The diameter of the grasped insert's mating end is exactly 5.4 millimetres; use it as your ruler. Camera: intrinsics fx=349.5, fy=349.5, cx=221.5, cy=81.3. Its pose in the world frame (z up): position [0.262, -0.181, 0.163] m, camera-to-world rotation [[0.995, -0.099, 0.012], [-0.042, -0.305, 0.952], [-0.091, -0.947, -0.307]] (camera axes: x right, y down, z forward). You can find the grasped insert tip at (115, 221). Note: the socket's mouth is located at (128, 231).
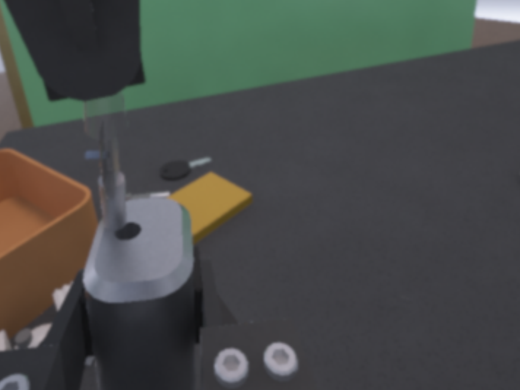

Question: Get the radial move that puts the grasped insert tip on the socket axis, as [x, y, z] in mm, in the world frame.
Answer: [3.4, -2.5, -0.3]

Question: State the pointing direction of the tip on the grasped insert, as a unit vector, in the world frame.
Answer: [-0.17, 0.23, -0.96]

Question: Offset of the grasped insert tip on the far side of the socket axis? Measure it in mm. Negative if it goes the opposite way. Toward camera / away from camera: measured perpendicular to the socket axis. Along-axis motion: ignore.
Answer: 3.3

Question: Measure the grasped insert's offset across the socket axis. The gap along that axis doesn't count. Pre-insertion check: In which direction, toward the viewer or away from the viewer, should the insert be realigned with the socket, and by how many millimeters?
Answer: Toward the viewer, 3.3 mm

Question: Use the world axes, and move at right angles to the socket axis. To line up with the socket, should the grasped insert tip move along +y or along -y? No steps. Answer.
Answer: -y

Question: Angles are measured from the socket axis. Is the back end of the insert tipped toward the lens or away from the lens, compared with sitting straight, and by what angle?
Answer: Toward the lens, 15°

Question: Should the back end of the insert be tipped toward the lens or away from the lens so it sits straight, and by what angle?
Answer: Away from the lens, 15°

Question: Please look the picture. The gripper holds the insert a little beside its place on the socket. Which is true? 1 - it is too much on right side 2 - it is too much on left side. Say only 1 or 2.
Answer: 2

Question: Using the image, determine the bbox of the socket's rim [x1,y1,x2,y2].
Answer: [114, 222, 141, 240]

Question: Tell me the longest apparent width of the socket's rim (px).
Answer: 28

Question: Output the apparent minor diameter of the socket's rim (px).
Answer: 17

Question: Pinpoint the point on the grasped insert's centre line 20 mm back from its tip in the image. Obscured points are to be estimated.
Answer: (109, 160)

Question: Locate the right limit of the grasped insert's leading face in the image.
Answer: (127, 219)

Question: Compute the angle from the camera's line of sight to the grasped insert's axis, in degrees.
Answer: 38

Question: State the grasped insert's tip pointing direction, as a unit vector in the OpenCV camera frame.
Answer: [-0.10, 0.85, 0.51]

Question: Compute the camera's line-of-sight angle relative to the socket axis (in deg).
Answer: 51

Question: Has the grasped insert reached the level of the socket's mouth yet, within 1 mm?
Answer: Yes

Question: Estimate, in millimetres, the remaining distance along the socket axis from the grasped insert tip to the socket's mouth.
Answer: 0.8 mm

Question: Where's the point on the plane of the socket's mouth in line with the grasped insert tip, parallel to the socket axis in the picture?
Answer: (115, 224)

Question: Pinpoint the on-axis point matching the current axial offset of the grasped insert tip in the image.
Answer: (127, 228)

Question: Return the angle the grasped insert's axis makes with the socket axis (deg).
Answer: 15
